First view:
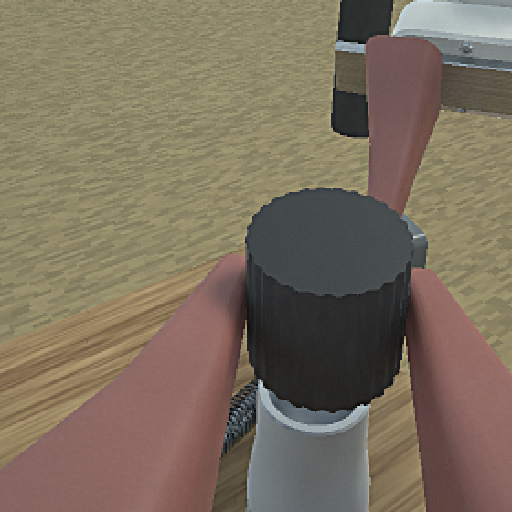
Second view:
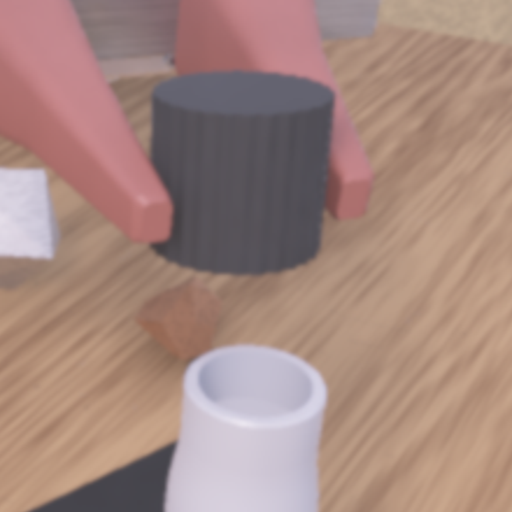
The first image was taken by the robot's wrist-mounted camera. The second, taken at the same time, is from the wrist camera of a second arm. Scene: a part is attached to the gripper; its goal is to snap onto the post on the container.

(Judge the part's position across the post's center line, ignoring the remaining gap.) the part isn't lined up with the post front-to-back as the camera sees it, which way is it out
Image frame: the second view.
back, away from the camera
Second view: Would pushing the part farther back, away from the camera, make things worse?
Yes
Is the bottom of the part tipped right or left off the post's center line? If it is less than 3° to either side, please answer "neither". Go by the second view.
neither
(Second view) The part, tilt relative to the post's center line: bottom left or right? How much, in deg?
1.9° right
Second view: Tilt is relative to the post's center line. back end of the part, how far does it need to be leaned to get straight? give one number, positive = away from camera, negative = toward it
-6.1°
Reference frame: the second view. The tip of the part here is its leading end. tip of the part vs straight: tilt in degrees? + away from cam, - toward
-6.1°
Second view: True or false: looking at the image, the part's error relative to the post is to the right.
False
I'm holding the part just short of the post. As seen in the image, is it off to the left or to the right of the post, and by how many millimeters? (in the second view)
To the left, 6.6 mm
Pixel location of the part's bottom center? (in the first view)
[324, 347]
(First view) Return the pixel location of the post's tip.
[313, 389]
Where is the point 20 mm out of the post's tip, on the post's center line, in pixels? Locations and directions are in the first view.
[318, 316]
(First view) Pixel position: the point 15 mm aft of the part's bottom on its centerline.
[326, 289]
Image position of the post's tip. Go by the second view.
[254, 382]
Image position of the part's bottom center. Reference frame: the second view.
[233, 242]
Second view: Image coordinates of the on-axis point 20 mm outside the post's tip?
[265, 289]
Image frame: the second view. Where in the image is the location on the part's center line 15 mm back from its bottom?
[238, 163]
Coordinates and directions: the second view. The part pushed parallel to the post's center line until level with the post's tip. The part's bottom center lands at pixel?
[223, 346]
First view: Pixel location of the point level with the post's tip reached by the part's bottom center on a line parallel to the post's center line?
[318, 434]
